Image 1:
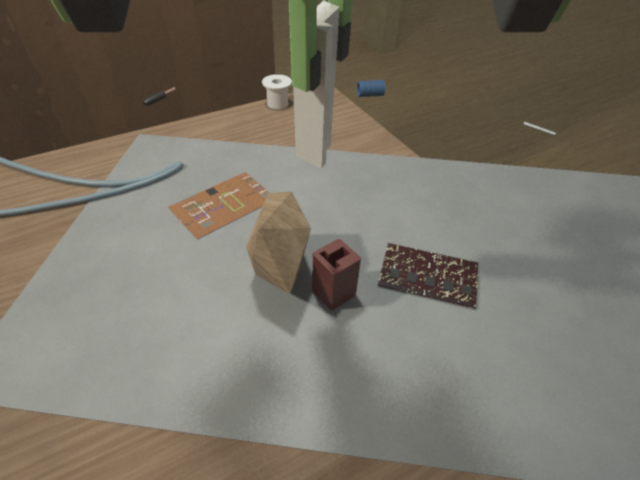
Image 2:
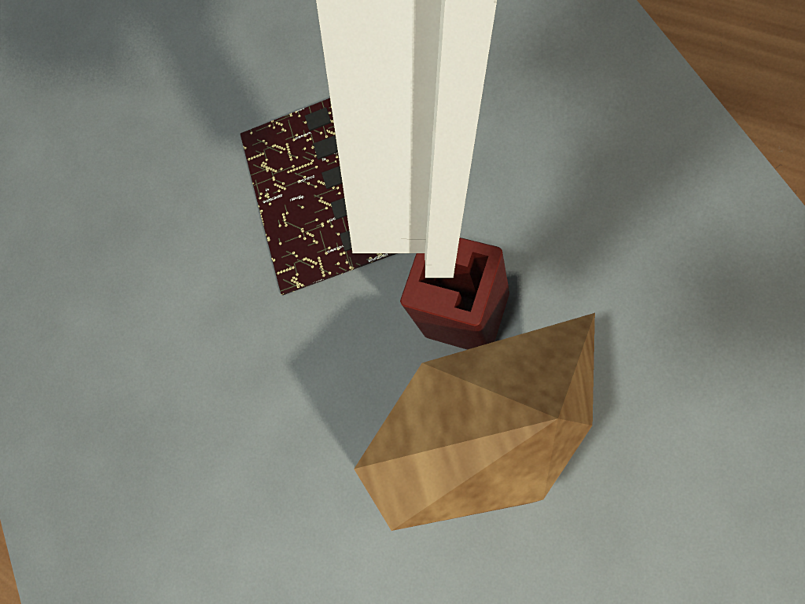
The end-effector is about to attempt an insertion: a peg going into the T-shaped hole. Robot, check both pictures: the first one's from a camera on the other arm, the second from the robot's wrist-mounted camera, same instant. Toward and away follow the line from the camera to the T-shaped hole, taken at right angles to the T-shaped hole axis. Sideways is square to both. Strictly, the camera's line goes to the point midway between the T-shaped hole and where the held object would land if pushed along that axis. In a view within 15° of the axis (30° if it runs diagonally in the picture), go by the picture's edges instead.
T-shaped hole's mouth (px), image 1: [336, 255]
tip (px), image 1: [316, 152]
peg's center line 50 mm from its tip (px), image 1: [318, 83]
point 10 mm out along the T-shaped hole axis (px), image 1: [337, 245]
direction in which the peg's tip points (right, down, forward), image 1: [-0.01, 0.52, 0.86]
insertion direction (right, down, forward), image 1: [-0.01, 0.70, 0.71]
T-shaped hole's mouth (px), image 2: [450, 276]
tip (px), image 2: [402, 233]
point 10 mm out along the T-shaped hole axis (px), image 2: [446, 265]
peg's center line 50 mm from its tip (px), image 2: [402, 18]
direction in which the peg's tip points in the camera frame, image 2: [0.00, 0.40, 0.92]
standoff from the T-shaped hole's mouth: 79.7 mm
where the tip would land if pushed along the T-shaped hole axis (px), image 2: [456, 334]
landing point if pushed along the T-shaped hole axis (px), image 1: [314, 245]
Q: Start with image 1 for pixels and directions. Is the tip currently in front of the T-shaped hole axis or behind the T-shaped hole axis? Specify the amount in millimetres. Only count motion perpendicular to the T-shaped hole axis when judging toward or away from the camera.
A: behind, 8.2 mm
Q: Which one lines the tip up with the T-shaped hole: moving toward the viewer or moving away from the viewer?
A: toward
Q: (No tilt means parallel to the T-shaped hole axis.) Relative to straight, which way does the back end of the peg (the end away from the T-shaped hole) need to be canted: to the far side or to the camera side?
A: Far side
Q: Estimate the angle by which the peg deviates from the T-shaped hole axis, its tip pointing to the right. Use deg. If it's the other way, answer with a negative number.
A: -0.4
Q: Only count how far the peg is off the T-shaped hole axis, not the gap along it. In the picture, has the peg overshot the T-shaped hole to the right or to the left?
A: It has overshot to the left.
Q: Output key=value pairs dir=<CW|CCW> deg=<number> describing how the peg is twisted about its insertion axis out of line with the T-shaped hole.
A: dir=CCW deg=19.6
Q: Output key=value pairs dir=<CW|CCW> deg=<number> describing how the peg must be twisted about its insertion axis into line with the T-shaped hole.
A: dir=CW deg=19.6
